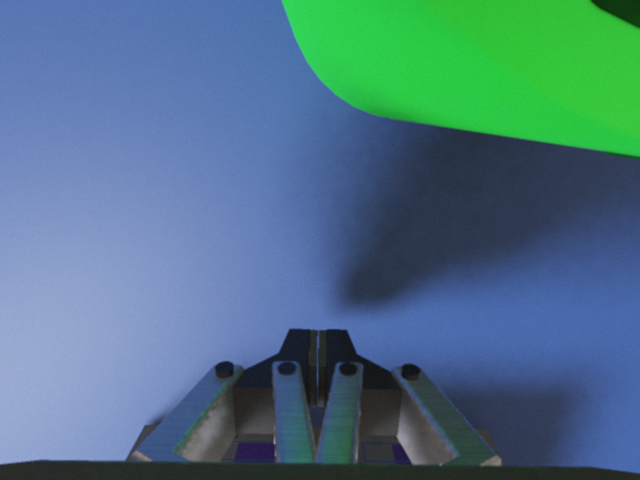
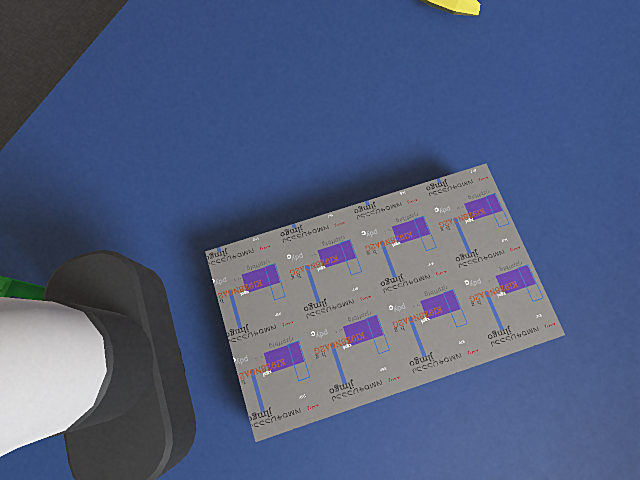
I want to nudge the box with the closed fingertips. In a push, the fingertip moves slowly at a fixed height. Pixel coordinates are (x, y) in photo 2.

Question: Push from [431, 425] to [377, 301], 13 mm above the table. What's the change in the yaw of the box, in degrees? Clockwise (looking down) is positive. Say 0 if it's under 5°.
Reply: 0
